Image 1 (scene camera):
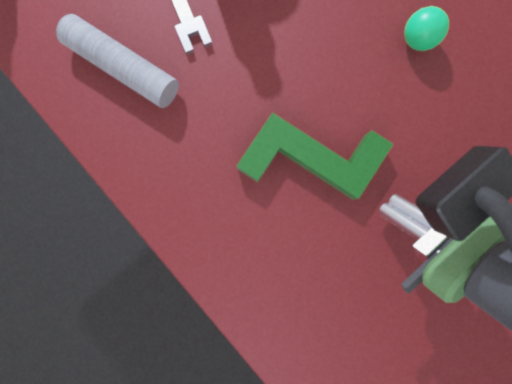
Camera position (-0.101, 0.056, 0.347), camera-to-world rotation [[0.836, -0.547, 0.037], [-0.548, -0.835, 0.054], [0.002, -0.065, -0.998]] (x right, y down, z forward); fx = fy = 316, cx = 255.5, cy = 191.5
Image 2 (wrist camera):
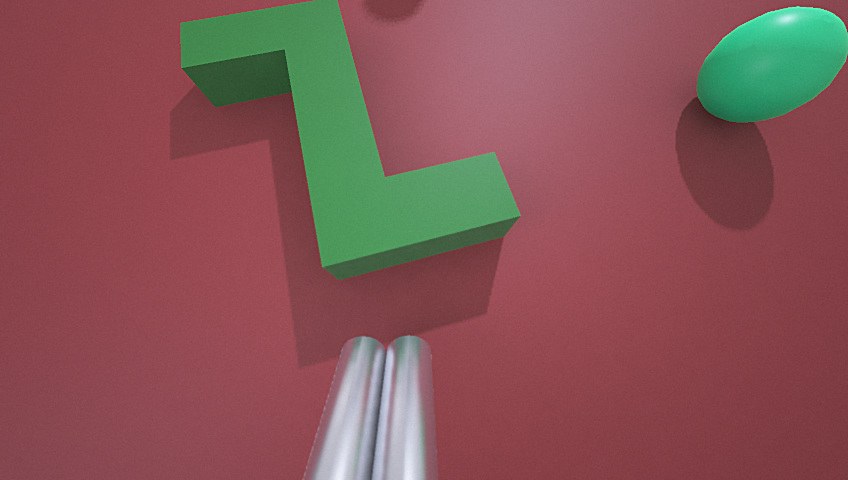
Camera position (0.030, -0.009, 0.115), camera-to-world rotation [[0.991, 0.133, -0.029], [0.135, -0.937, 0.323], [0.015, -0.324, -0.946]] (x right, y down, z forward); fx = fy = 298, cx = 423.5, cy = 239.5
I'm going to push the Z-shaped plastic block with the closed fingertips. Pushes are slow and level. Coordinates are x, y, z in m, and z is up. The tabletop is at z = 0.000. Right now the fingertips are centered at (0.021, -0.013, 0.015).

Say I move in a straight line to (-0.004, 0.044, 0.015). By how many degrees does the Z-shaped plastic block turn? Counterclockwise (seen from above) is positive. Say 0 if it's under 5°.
0

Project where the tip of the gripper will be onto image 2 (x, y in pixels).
(348, 184)
